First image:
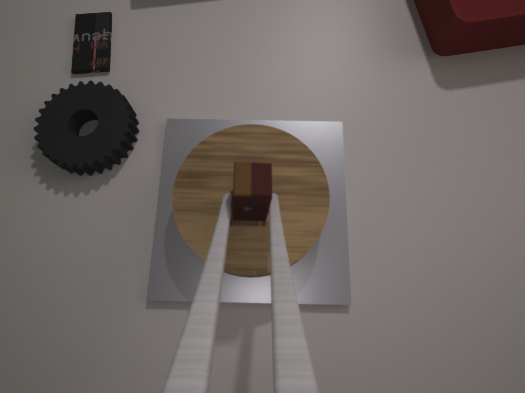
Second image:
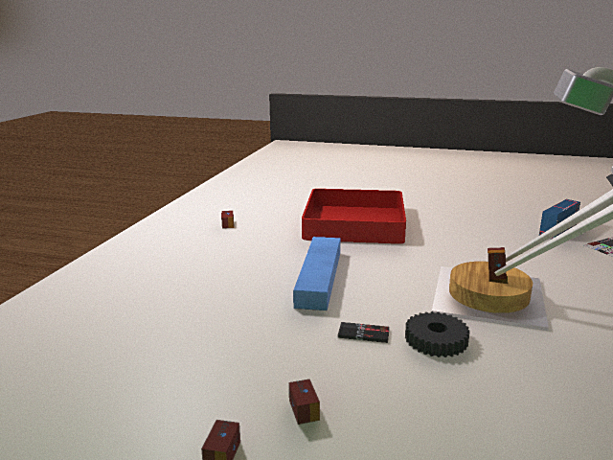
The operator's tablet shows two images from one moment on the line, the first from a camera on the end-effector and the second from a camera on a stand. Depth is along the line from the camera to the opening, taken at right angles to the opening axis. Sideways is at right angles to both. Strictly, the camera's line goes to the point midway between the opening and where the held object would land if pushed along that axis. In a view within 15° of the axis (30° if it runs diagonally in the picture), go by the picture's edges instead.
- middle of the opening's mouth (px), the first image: (248, 208)
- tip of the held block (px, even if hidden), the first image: (249, 205)
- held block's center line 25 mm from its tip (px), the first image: (252, 180)
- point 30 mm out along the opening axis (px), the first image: (245, 189)
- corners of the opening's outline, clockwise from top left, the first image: (231, 190), (266, 191), (266, 226), (229, 225)
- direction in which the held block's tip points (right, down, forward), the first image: [-0.09, 0.43, 0.90]
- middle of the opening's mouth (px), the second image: (498, 278)
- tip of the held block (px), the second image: (497, 276)
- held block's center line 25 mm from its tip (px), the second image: (496, 251)
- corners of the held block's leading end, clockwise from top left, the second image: (489, 274), (505, 274), (505, 279), (489, 279)
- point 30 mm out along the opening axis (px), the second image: (502, 250)
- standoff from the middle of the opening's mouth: 1.9 mm
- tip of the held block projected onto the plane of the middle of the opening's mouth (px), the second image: (497, 278)
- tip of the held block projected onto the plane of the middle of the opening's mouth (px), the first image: (249, 206)

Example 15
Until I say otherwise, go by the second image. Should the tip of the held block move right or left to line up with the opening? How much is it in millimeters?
right, 0.8 mm

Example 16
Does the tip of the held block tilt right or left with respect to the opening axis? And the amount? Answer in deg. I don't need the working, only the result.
right, 9 degrees

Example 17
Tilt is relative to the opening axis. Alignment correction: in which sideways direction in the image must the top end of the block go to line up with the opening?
Right

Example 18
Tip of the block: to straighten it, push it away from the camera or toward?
Away

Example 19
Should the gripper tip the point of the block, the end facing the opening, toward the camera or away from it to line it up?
Away from it

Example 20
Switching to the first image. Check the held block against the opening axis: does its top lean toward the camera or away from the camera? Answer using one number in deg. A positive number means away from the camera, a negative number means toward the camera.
8

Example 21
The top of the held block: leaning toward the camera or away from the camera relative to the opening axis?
away
